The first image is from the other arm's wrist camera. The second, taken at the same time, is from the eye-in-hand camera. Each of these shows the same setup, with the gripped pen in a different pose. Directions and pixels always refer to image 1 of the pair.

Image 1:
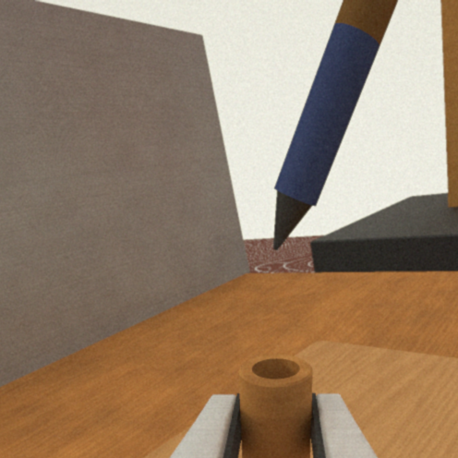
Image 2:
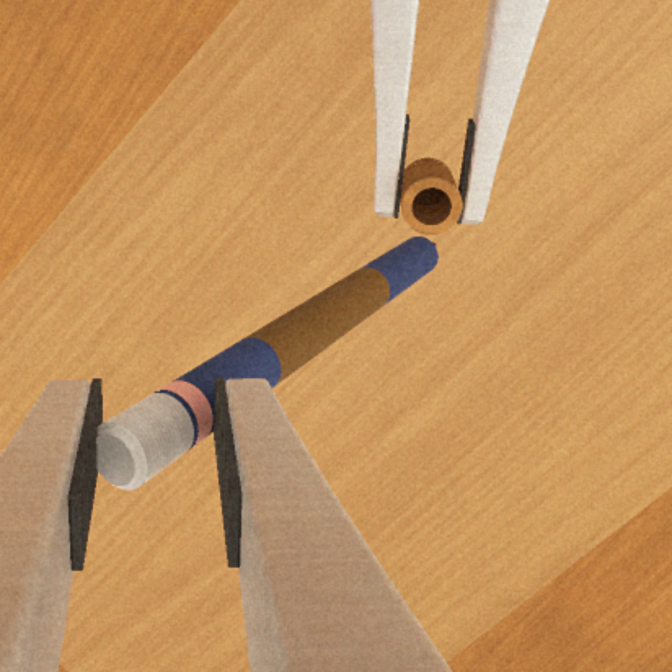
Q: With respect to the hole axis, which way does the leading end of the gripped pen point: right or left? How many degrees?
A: left, 21°

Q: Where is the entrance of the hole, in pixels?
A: [276, 368]

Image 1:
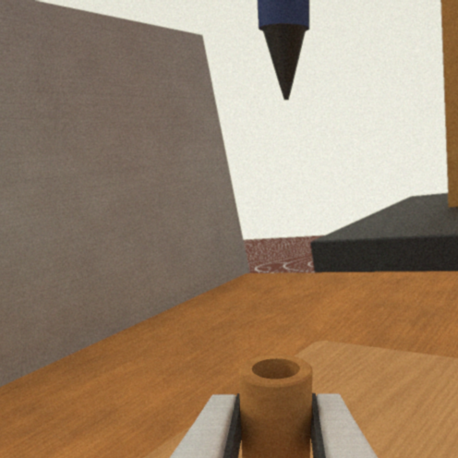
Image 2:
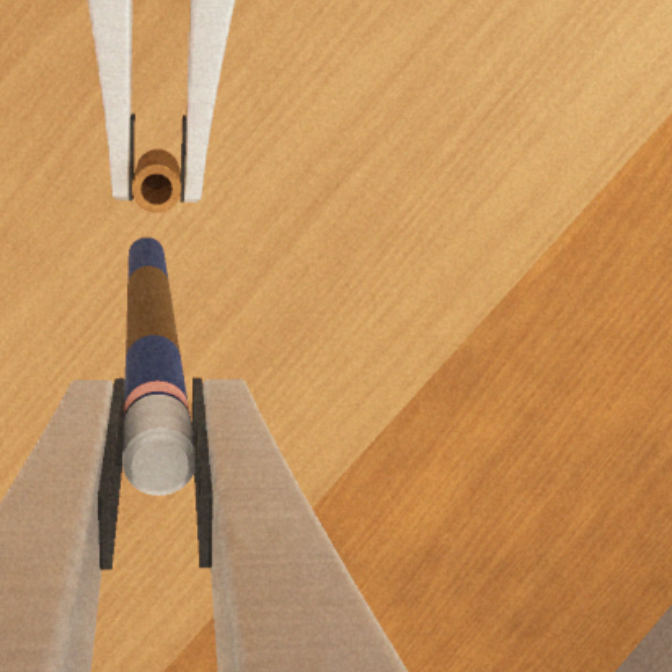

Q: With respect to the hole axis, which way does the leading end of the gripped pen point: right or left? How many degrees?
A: right, 2°

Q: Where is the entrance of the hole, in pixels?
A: [276, 368]

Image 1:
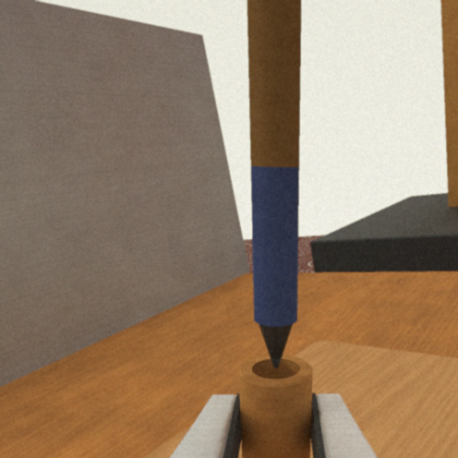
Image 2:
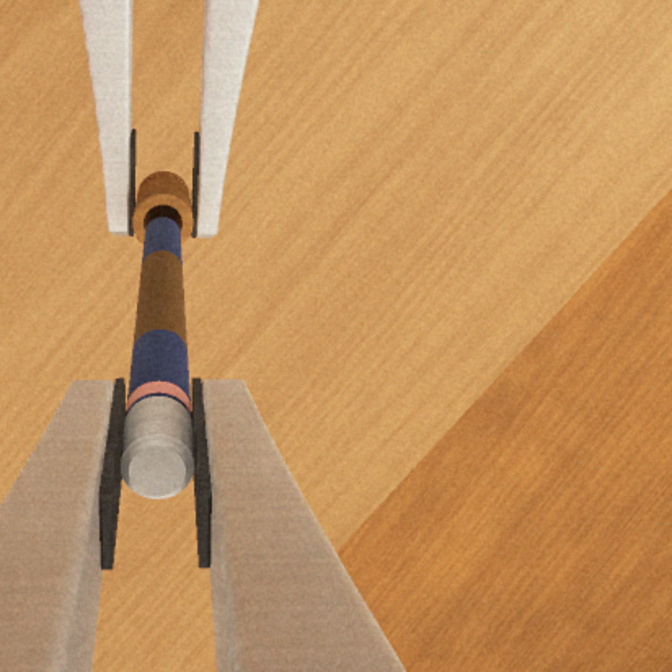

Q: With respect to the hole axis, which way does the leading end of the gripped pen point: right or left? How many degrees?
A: 0°

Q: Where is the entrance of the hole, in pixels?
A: [276, 368]

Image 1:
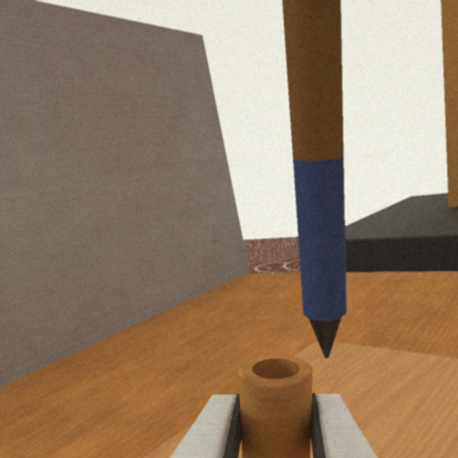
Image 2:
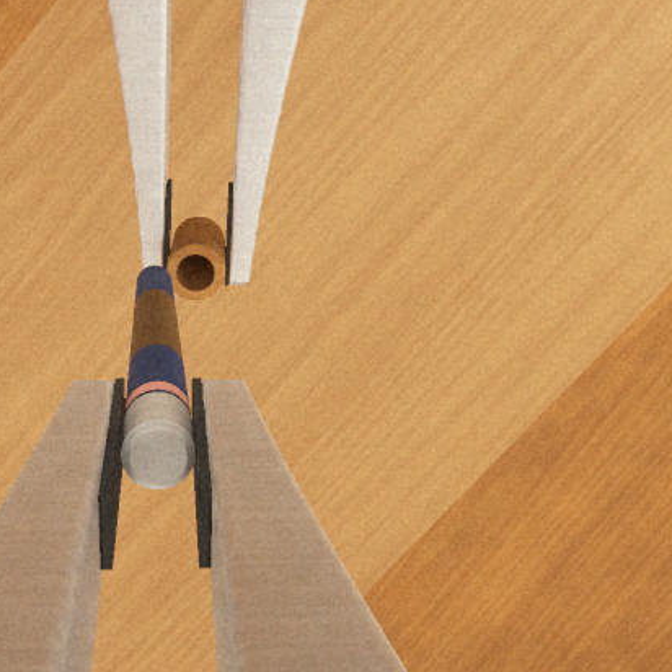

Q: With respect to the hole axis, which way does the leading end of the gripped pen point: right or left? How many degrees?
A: right, 4°

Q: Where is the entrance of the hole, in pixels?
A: [276, 368]

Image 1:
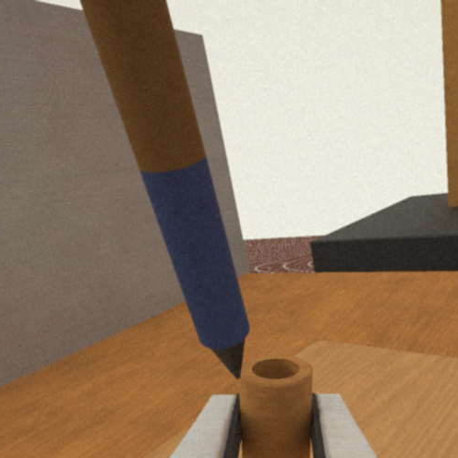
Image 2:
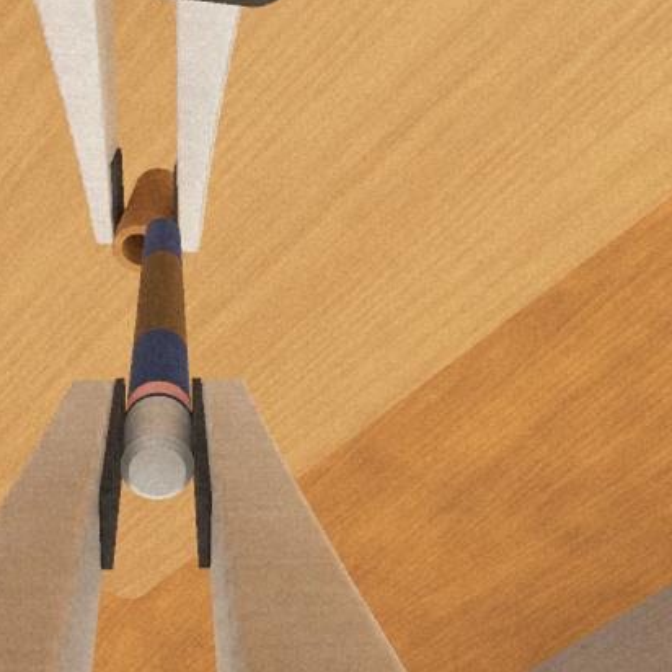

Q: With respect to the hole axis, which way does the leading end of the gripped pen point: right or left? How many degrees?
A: right, 10°

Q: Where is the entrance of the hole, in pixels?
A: [276, 368]

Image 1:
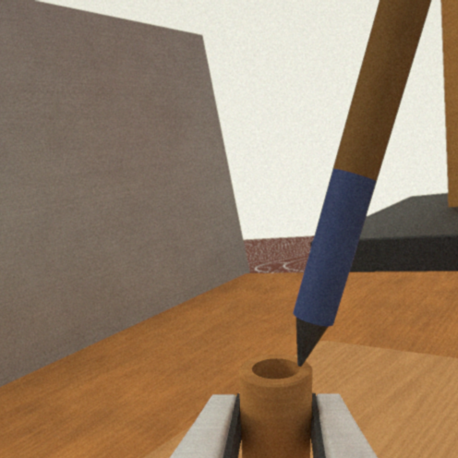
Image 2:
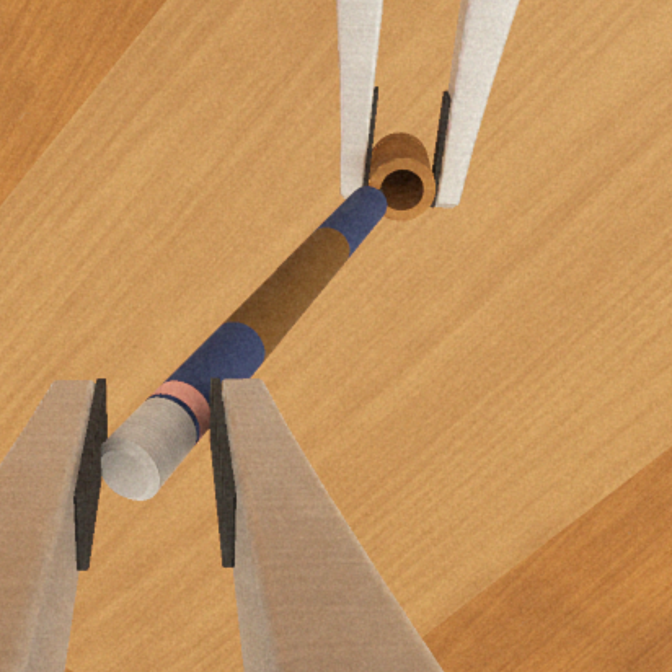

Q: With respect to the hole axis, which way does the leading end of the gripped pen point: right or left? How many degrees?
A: left, 14°

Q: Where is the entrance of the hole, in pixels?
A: [276, 368]
